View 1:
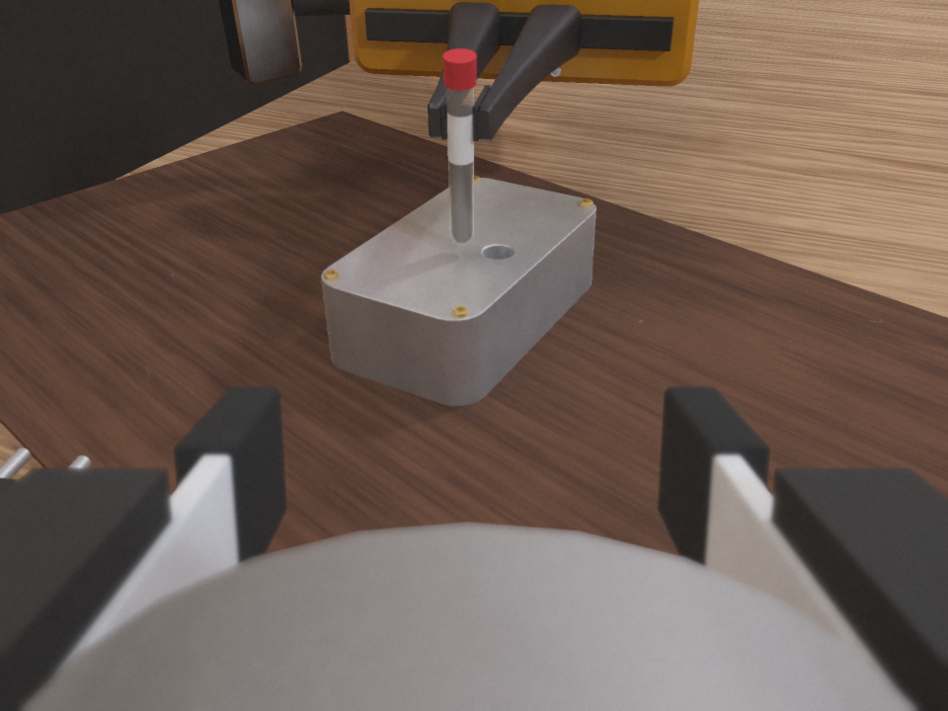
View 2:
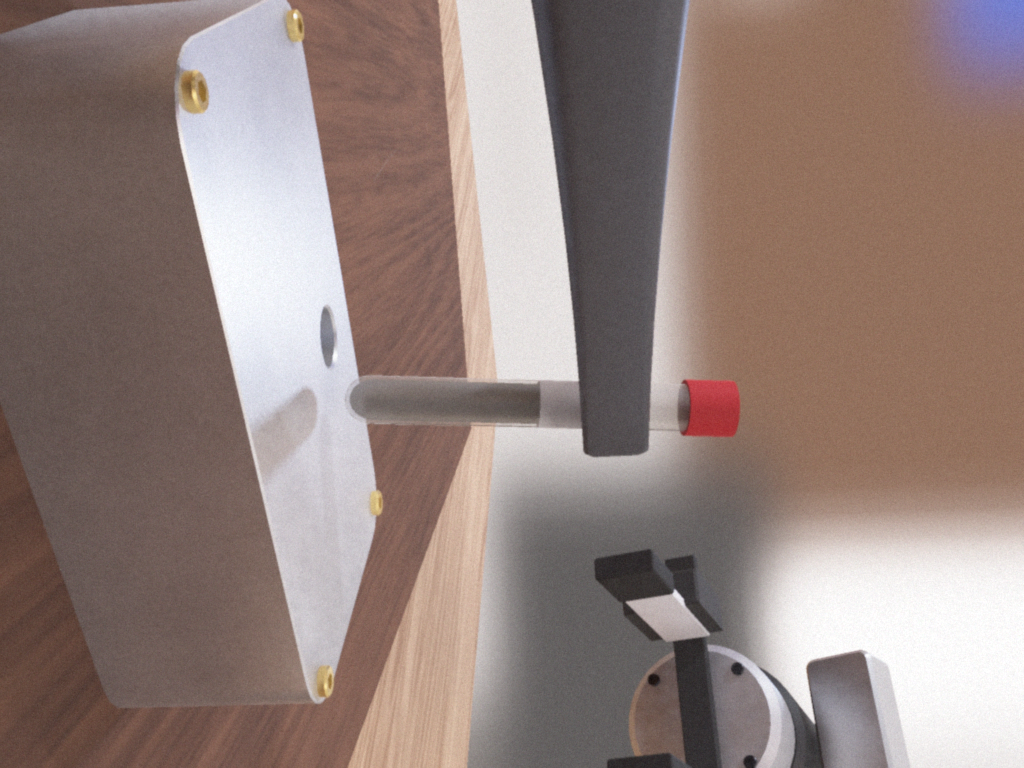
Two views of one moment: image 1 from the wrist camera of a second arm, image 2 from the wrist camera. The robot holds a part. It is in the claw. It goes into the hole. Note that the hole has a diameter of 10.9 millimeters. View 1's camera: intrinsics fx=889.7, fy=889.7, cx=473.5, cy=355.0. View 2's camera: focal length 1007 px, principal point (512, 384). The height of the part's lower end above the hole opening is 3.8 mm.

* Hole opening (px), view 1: (498, 251)
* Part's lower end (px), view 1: (462, 243)
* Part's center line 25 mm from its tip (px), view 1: (461, 179)
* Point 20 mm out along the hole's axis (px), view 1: (498, 197)
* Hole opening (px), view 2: (328, 337)
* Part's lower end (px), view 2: (345, 398)
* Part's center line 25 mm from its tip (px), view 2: (492, 402)
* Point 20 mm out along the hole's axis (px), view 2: (441, 331)
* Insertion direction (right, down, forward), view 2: [-1.00, 0.05, 0.08]
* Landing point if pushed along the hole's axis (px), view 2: (323, 399)
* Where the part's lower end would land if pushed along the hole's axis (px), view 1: (462, 253)

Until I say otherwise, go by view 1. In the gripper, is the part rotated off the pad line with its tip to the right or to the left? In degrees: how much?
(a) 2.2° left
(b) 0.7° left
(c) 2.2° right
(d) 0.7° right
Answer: a

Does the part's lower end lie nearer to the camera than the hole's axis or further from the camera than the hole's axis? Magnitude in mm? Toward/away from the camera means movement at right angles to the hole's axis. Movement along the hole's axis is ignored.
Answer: Nearer, 1 mm

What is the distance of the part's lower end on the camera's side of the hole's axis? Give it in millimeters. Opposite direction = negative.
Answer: 1

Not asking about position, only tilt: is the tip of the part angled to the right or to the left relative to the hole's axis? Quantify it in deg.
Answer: Left, 0.8°

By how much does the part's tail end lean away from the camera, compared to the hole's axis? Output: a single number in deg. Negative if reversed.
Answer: -9.4

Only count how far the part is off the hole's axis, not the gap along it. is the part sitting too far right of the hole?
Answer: no

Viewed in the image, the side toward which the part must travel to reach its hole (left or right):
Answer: Right
